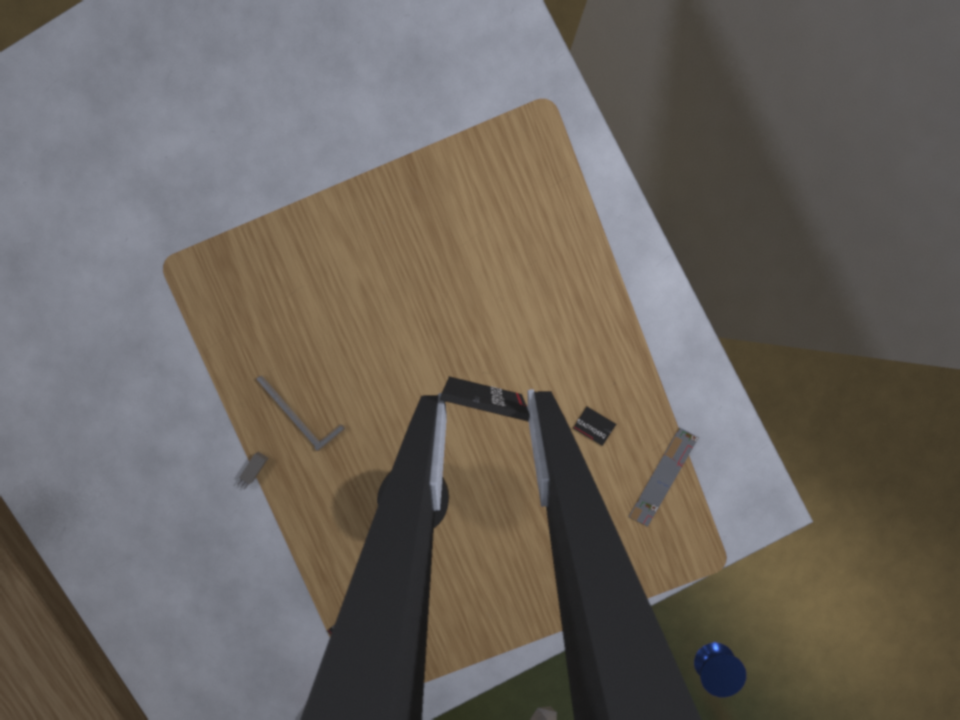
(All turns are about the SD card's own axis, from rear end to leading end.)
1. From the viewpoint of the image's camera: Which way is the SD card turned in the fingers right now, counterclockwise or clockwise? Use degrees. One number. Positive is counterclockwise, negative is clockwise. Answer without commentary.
-16
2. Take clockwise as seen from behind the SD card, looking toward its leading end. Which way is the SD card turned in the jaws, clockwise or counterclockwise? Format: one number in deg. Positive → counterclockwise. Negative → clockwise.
-16
